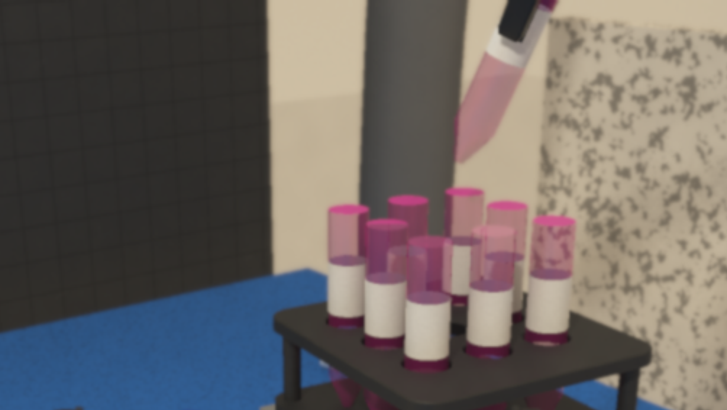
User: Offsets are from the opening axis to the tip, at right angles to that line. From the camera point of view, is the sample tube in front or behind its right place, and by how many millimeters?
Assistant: Behind, 4.5 mm

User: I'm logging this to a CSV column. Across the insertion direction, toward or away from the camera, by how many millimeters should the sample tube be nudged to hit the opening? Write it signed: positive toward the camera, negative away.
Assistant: 4.5

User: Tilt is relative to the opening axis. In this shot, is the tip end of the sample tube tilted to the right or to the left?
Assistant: It's tilted to the left.

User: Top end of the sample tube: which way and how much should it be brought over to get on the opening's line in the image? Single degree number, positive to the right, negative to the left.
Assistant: -22°

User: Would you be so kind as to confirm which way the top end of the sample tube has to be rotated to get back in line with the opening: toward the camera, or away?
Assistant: Away

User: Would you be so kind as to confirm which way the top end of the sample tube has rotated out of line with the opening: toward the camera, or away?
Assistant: Toward

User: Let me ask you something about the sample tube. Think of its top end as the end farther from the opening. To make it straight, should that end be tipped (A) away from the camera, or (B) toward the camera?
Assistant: A

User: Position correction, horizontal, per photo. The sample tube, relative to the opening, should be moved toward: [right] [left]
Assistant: Left

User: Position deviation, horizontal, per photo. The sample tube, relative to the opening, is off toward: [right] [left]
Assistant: Right

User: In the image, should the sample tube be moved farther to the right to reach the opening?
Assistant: No
